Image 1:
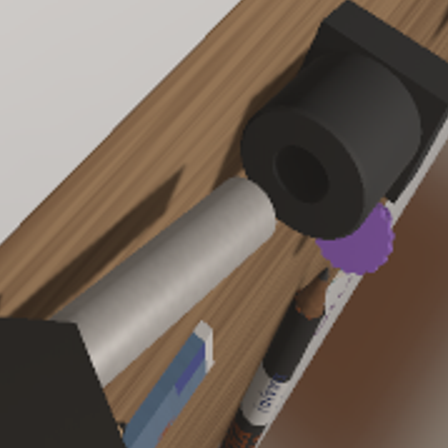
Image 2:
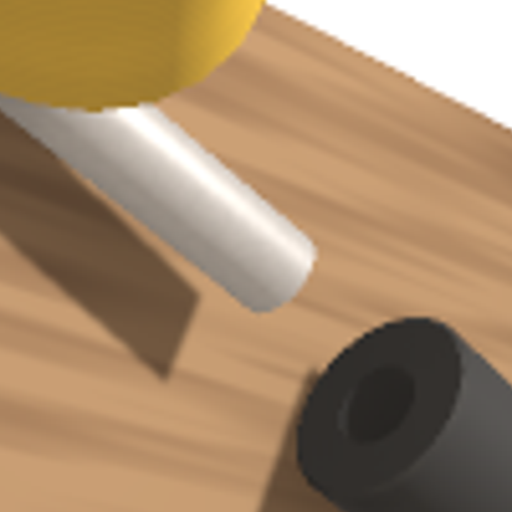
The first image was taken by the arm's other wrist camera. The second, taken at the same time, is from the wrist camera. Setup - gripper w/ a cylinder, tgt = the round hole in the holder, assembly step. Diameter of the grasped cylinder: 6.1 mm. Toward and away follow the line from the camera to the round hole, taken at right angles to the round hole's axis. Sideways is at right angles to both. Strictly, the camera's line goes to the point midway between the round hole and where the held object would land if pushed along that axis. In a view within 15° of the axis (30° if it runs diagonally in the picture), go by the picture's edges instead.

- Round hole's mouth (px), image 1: (300, 174)
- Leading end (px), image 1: (247, 208)
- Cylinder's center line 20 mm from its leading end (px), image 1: (112, 321)
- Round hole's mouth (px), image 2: (377, 404)
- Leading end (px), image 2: (278, 274)
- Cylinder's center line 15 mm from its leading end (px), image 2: (122, 144)
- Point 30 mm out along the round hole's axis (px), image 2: (94, 157)
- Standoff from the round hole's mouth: 12.1 mm
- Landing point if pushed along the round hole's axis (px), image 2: (382, 366)
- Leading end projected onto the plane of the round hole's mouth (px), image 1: (304, 148)

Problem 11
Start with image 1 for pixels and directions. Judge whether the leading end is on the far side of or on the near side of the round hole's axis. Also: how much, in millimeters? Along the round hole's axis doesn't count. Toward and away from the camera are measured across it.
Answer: Near side, 2.8 mm

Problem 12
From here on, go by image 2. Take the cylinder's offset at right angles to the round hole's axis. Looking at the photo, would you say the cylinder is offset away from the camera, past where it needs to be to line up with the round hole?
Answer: Yes
